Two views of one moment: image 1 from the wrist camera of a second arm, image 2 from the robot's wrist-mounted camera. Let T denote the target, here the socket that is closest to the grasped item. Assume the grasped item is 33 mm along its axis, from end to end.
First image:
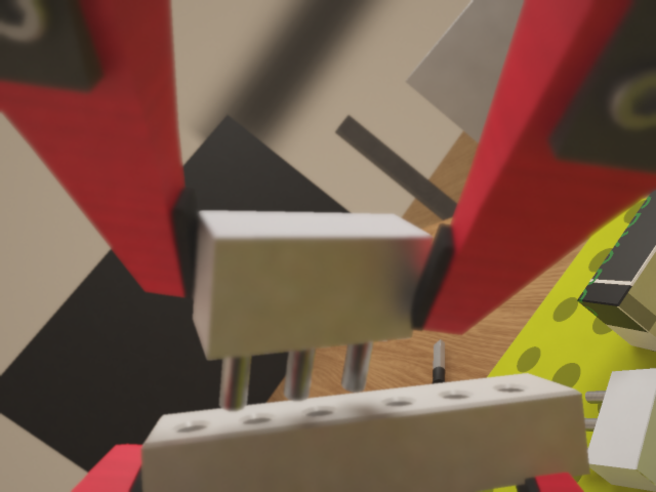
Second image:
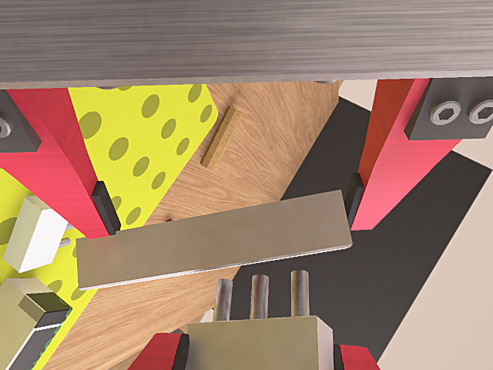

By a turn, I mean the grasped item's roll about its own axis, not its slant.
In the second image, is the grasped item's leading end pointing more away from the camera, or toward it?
away

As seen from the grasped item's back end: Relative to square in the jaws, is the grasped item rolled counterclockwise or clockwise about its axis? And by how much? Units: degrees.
counterclockwise, 25.6°

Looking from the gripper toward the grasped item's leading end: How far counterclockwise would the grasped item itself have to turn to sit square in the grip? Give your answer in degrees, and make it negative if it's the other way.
-25.6

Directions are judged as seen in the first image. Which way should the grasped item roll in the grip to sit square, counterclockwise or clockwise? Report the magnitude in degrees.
clockwise, 25.6°

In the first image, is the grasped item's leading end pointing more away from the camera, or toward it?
away
